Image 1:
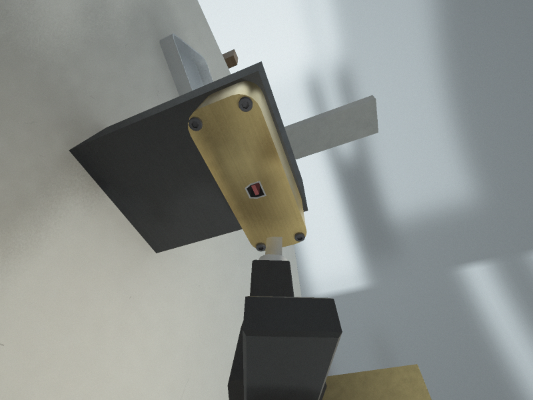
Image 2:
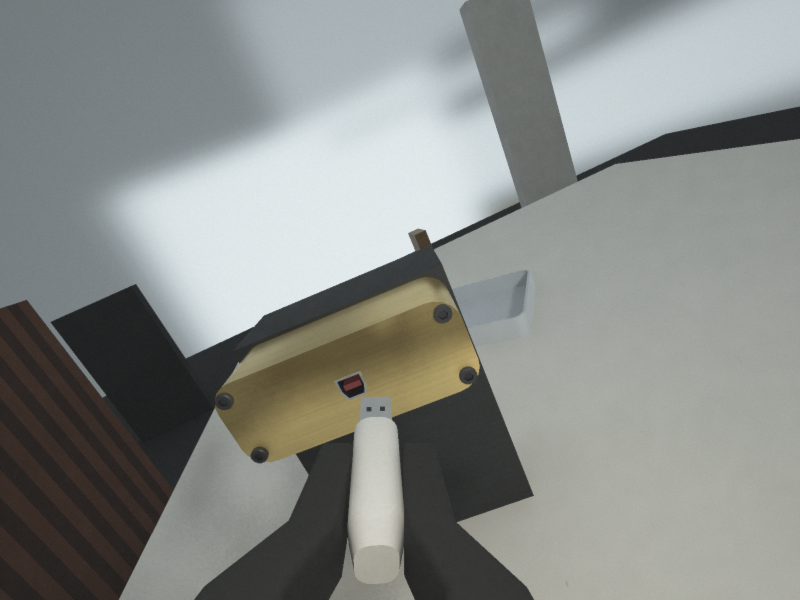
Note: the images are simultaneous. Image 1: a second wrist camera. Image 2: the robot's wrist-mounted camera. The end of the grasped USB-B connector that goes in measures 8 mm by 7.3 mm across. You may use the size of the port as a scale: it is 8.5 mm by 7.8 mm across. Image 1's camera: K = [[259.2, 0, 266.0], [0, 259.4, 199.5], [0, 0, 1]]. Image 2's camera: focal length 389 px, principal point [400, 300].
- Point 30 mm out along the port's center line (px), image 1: [251, 225]

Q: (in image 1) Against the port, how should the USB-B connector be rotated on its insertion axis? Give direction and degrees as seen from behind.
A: Anticlockwise 23°

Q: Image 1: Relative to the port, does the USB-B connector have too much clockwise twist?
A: Yes.
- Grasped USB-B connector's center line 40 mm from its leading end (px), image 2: [376, 540]
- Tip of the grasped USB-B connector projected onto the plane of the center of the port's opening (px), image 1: [274, 206]

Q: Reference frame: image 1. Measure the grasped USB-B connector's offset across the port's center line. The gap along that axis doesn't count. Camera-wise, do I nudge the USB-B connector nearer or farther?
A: nearer

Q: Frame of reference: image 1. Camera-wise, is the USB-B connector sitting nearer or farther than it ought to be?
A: farther
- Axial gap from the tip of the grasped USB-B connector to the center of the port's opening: 30 mm
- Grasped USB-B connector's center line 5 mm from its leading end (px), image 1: [273, 250]
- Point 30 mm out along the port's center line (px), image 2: [342, 441]
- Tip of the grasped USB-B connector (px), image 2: [376, 407]
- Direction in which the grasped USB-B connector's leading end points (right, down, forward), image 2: [-0.06, -0.34, 0.94]
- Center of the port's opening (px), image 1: [255, 190]
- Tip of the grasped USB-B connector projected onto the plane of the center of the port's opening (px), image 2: [378, 358]
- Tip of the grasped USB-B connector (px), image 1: [274, 242]
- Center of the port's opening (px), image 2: [352, 386]
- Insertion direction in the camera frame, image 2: [-0.03, -0.31, 0.95]

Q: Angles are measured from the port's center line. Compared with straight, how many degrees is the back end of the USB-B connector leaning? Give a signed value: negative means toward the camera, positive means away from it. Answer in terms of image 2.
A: +2°

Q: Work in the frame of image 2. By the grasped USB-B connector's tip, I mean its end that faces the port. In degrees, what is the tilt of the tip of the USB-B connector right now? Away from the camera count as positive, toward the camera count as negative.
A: -2°
